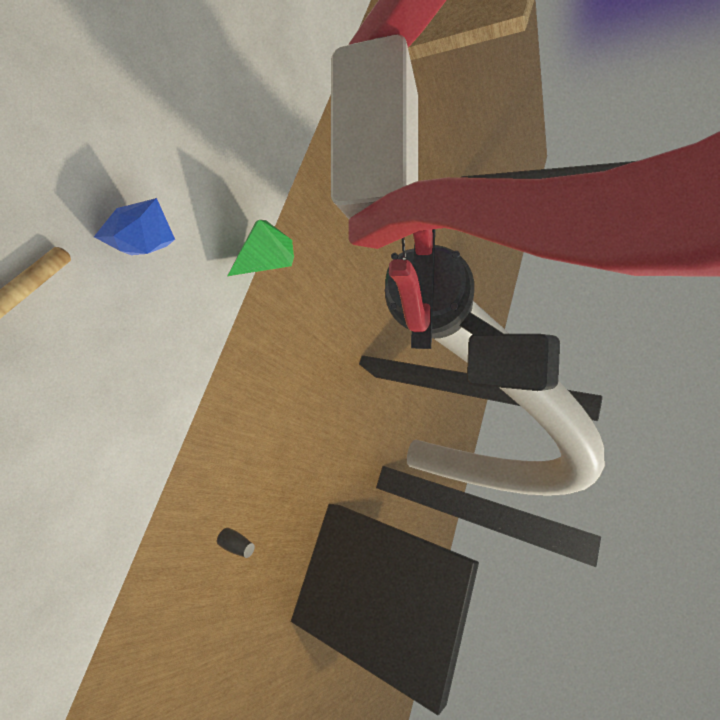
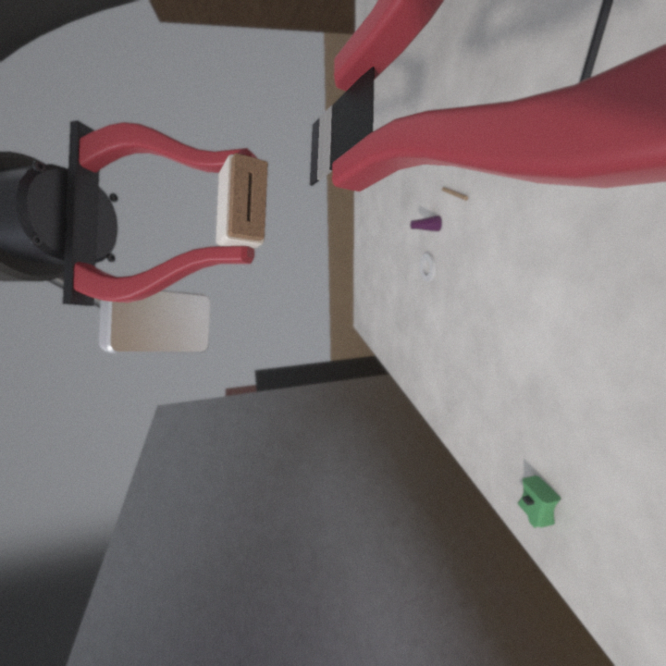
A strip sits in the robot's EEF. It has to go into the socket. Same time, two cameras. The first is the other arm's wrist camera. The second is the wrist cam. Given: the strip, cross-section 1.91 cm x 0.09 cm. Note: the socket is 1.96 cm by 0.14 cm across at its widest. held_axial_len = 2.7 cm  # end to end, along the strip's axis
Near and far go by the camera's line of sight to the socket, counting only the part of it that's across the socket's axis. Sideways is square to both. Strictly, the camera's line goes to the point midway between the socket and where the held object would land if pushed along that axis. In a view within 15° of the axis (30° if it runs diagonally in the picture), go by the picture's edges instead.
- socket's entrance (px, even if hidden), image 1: (389, 170)
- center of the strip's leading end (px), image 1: (401, 231)
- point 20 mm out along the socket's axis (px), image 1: (402, 198)
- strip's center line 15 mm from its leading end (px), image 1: (403, 238)
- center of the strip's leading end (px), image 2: (312, 155)
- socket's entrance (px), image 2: (250, 196)
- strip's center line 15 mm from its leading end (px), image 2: (343, 127)
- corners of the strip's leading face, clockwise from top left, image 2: (312, 124), (314, 126), (312, 186), (309, 185)
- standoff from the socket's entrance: 49 mm
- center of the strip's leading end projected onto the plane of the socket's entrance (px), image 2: (262, 202)
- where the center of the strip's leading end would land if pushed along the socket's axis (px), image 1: (370, 177)
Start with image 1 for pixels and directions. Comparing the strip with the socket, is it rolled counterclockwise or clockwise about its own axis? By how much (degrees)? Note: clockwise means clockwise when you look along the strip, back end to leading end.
4 degrees clockwise
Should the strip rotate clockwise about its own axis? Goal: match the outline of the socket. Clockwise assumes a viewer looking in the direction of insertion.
no
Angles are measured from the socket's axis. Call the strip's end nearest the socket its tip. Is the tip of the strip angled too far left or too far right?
Too far right
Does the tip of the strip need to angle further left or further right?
Further left
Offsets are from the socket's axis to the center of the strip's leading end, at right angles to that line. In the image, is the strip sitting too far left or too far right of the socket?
Left
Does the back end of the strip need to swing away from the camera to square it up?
No
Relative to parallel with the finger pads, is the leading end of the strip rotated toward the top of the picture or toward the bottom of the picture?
down
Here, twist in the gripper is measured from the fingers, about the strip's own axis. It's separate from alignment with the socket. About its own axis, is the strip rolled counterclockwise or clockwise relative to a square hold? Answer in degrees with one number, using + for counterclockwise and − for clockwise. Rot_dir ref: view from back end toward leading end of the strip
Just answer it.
-6
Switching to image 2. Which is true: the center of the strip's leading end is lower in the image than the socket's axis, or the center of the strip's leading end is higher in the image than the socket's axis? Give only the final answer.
lower
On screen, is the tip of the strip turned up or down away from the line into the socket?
down
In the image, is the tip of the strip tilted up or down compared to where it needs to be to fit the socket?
down
